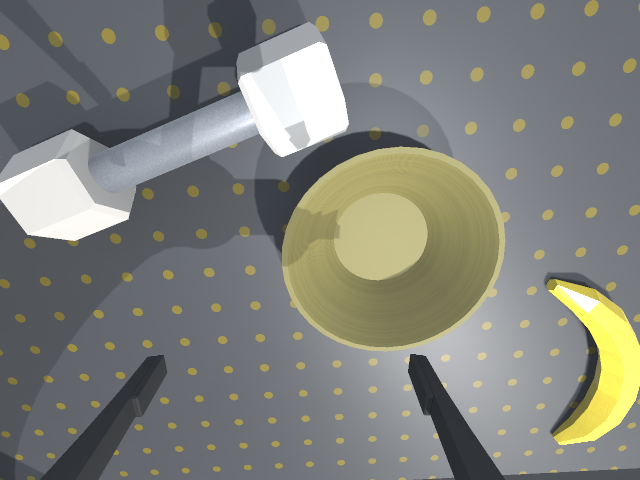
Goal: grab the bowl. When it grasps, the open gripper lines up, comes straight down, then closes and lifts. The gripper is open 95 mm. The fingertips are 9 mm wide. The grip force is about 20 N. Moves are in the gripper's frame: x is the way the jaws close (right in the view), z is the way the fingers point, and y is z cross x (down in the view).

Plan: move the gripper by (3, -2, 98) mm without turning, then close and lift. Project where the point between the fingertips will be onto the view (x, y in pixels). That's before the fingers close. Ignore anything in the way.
(304, 256)

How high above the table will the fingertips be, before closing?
24 mm

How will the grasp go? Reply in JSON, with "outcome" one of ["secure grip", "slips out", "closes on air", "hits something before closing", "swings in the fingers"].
{"outcome": "swings in the fingers"}

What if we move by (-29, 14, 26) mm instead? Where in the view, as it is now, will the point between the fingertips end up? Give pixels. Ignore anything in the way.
(231, 348)
